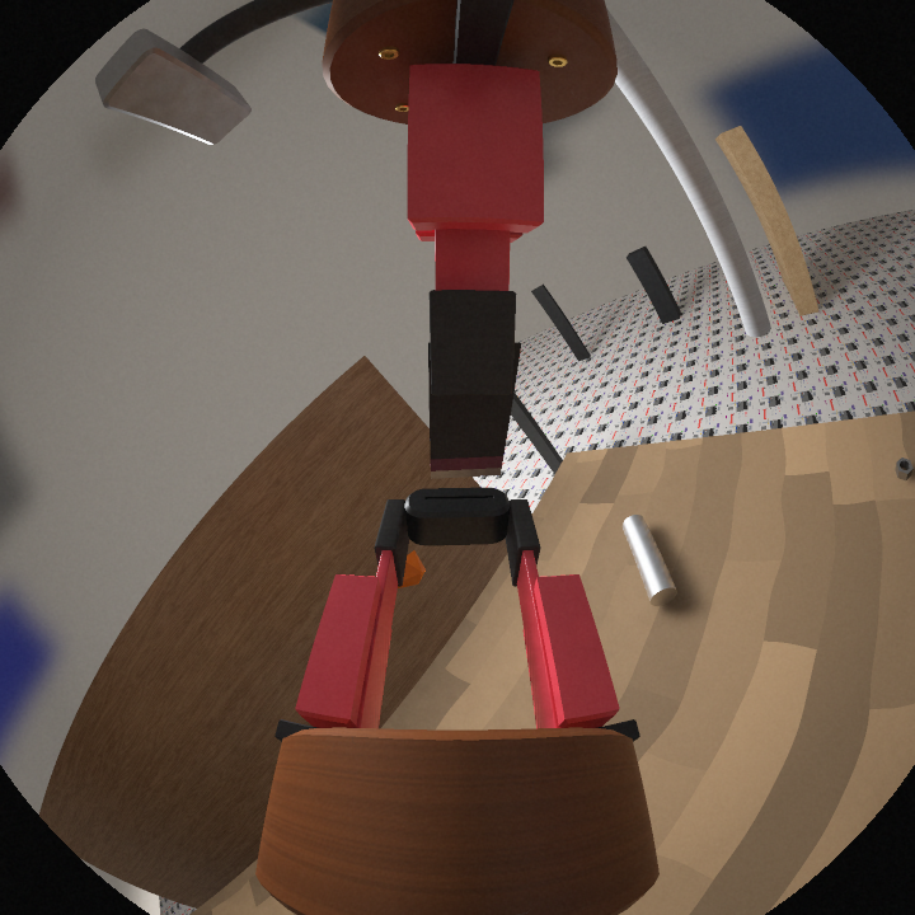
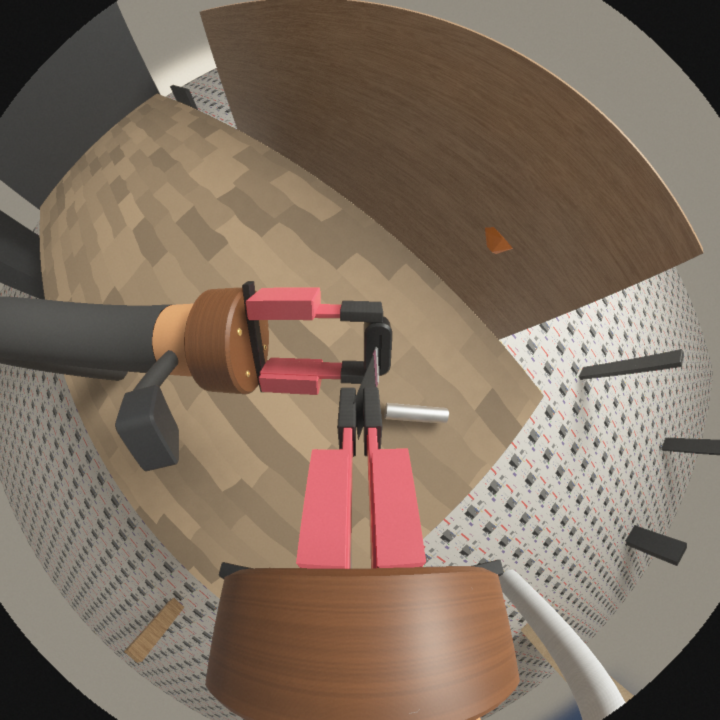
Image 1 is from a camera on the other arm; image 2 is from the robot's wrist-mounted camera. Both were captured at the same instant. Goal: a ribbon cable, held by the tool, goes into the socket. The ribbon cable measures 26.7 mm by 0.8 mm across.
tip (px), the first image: (466, 476)
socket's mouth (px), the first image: (459, 497)
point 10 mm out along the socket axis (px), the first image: (459, 475)
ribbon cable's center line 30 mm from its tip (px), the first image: (470, 411)
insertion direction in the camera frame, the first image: [0.00, 0.88, 0.48]
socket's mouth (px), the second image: (380, 353)
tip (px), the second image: (377, 364)
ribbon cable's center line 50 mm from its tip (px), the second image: (358, 416)
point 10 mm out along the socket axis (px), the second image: (381, 360)
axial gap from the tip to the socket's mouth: 11.2 mm
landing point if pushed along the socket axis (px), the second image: (376, 356)
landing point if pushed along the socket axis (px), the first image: (465, 500)

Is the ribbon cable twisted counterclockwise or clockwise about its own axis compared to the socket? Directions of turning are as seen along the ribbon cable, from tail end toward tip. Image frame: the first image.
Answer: counterclockwise

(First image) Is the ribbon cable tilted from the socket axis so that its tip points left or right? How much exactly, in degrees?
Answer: left, 2.3°

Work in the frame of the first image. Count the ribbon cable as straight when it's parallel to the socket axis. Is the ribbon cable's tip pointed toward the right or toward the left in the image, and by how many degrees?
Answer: Toward the left, 2.3°

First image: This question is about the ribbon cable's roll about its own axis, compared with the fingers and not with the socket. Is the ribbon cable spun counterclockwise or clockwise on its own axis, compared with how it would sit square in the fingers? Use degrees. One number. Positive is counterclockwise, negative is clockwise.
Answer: 4.5

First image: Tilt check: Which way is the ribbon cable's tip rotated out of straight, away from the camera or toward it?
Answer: The tip is rotated 14.8° away from the camera.
